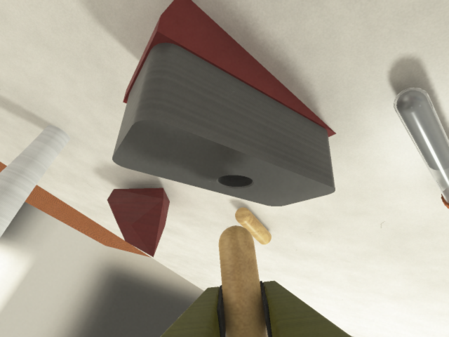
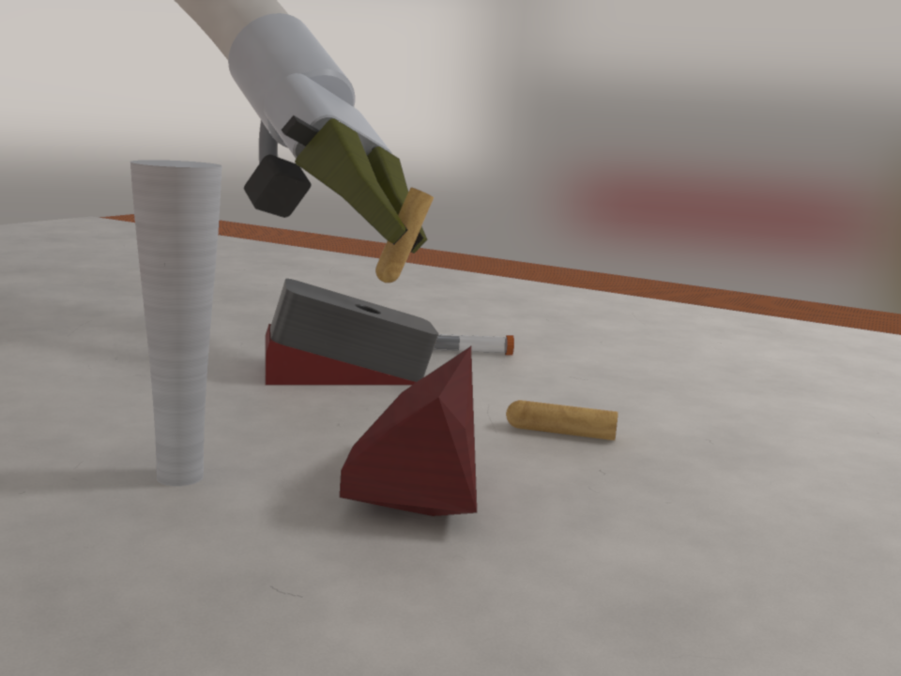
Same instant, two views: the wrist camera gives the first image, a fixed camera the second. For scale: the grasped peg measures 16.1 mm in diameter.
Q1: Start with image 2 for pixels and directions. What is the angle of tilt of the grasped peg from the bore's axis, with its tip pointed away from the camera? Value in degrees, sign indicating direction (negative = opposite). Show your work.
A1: If it were straight, the grasped peg would be seen about 82° from end-on
It's seen about 89° from end-on
Its tail end leans 89 - 82 = 7° away from the camera, so its tip points toward the camera
=> -7
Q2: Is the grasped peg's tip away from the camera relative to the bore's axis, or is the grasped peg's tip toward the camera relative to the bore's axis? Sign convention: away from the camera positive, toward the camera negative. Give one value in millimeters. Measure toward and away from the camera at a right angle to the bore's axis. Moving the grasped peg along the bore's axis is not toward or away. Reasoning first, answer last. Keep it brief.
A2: Image 2: tip at (383, 281), bore at (368, 309)
Image 1: tip at (234, 226), bore at (235, 182)
Let g be the gap along the axis, d the offset away from image 2's camera, and s the offset to the right in image 2
s ≈ 3.7 mm
In image 2 it looks 19.3 mm out along the axis: 0.98 g + 0.18 d = 19.3
In image 1 it looks 0.5 mm across the axis (right is positive): 0.72 d + 0.69 s = 0.5
Solving: g = 20.2 mm, d = -2.9 mm
=> -2.9
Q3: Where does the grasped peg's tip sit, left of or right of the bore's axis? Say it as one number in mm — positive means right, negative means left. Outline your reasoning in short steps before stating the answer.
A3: Tip at (383, 281), bore at (368, 309)
Gap along the axis ≈ 20.1 mm
Pushed straight in, it lands at (373, 311)
Its miss has a component of 5.7 px right
Scale that way ≈ 1.57 px/mm
Offset = 5.7 / 1.57 = 3.6 mm
=> 3.6
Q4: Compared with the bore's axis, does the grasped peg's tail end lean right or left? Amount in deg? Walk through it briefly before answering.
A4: Tip at (383, 281)
50 mm back along its center line: (414, 209)
If it were straight, that would be at (408, 206)
The difference has a component of 7.3 px right
At about 1.6 px/mm, that's 7.3 / 1.6 = 4.6 mm
Its tail end leans asin(4.6 / 50) = 5° that way, so its tip points left
=> Right, 5°
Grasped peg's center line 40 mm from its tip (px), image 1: (245, 327)
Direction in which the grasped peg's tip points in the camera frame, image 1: [-0.10, -0.90, 0.42]
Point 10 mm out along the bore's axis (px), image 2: (372, 294)
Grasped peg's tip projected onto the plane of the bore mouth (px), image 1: (235, 185)
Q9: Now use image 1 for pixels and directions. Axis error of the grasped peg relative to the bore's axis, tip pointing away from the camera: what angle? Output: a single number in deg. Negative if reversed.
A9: 1
